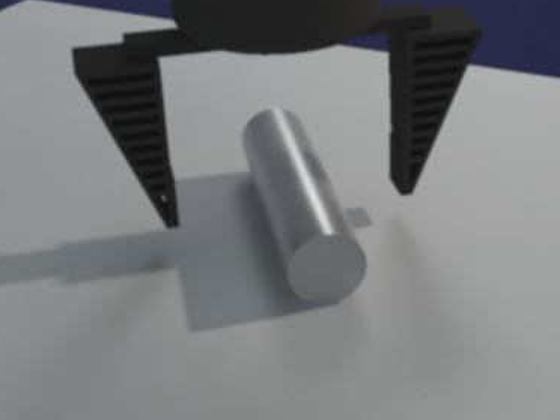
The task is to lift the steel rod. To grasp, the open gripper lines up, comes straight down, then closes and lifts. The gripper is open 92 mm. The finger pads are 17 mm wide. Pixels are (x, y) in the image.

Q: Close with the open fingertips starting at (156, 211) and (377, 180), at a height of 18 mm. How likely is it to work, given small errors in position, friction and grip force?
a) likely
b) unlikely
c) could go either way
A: c
